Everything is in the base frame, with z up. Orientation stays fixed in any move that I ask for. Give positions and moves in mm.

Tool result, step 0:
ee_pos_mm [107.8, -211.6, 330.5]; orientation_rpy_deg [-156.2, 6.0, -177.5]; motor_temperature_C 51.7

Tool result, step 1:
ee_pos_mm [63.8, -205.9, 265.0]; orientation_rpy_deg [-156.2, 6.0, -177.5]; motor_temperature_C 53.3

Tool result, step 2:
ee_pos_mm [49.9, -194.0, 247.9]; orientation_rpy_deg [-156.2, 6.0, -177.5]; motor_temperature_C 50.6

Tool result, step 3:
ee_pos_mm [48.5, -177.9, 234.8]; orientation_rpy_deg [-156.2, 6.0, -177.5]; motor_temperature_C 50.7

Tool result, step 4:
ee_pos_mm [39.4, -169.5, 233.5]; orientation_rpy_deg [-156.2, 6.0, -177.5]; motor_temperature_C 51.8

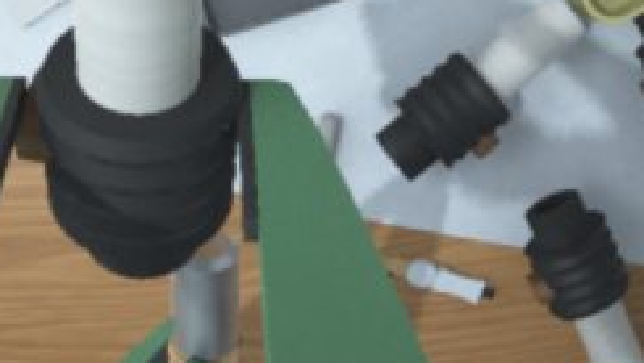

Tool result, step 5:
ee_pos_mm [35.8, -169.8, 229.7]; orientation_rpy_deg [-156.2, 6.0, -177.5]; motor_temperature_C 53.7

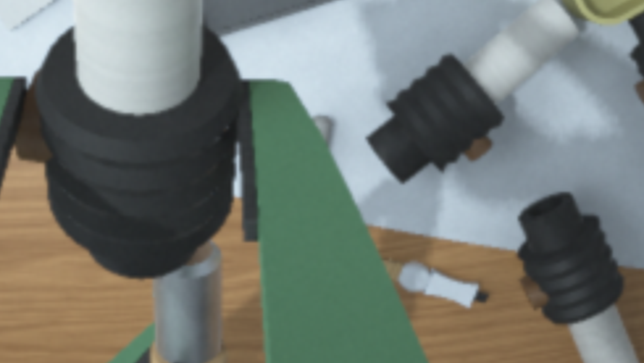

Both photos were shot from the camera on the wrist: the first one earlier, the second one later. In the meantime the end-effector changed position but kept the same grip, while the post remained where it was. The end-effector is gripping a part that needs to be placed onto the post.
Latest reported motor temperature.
53.7 C
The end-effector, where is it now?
[35.8, -169.8, 229.7]
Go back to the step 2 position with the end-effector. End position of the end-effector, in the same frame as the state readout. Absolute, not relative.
[49.9, -194.0, 247.9]
